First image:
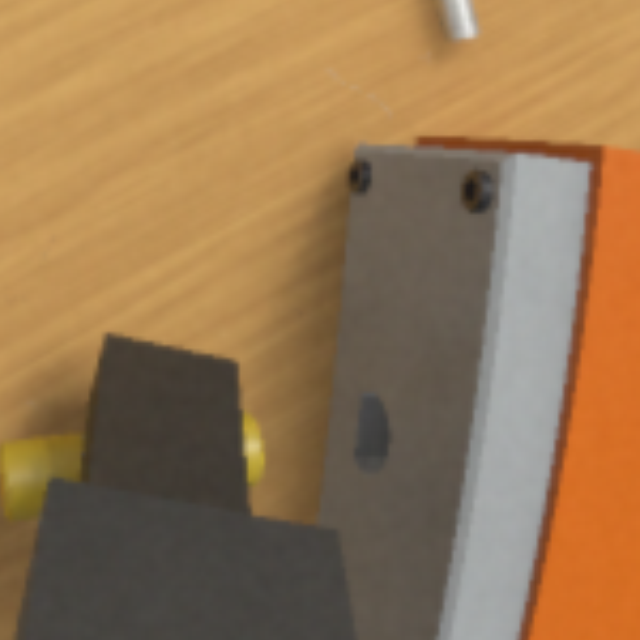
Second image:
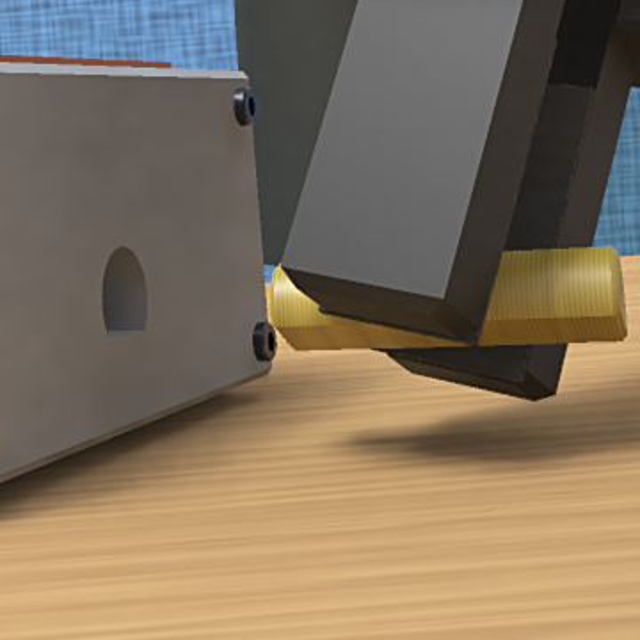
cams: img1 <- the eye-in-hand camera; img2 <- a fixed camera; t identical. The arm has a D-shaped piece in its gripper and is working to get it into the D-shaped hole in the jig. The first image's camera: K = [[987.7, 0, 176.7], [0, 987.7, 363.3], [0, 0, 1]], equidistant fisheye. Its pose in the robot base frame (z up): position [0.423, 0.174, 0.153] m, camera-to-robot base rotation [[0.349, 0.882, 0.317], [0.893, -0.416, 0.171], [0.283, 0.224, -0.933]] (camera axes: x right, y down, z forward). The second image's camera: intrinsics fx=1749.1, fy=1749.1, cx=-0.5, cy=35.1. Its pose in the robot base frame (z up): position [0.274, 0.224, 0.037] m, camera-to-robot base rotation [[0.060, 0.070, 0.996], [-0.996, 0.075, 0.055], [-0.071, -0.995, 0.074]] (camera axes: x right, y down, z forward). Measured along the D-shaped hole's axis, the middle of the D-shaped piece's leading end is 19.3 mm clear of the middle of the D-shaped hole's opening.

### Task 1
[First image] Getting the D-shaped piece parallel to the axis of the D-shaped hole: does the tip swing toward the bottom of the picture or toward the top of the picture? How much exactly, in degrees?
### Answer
down, 6.2°
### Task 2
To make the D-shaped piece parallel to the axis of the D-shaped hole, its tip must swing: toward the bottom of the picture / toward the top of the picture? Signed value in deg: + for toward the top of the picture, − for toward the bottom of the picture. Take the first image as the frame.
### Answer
-6.2
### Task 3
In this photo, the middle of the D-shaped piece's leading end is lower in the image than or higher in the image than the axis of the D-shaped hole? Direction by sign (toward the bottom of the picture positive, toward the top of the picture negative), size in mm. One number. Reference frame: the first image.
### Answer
+1.6
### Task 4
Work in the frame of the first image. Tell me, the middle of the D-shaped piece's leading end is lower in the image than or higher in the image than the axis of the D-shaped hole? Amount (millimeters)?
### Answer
lower, 1.6 mm
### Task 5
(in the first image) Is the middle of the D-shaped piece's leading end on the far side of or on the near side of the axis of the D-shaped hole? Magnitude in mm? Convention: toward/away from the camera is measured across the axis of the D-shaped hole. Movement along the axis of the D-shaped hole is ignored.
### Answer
far side, 2.7 mm
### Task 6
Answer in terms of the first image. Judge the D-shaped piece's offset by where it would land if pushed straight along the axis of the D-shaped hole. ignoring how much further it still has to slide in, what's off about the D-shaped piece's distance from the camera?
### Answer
it's too far
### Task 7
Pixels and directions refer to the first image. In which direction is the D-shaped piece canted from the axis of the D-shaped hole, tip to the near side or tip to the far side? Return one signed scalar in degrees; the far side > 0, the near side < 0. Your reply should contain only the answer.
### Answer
-1.9
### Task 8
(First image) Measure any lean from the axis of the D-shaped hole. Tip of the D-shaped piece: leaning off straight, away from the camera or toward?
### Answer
Toward
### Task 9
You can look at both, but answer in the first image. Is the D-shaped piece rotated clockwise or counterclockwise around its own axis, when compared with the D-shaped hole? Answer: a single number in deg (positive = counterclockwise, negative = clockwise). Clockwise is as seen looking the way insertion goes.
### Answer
-23.5
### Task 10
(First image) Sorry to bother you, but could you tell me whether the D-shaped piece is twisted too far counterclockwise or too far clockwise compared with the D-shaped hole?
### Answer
Clockwise
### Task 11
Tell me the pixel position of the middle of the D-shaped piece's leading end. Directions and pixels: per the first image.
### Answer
[251, 448]
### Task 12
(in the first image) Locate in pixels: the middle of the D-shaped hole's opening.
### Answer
[369, 434]
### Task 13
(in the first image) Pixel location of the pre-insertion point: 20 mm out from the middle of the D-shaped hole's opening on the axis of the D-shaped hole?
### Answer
[253, 437]
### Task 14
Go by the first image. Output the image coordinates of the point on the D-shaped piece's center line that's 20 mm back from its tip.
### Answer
[126, 465]
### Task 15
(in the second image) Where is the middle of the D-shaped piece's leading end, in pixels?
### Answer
[280, 312]
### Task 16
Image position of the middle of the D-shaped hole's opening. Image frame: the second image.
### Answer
[125, 301]
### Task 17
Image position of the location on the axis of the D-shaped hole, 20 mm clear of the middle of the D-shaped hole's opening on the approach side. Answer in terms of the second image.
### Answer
[278, 296]
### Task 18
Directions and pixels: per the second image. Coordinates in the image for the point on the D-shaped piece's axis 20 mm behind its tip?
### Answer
[450, 305]
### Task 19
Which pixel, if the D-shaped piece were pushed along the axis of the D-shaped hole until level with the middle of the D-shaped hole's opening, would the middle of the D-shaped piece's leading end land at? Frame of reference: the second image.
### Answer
[134, 315]
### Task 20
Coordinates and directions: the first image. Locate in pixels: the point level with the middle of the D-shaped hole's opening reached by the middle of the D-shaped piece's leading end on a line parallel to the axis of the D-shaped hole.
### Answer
[361, 444]
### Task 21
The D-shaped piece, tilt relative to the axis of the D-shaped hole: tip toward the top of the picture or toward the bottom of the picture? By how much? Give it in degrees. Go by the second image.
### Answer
down, 0.7°
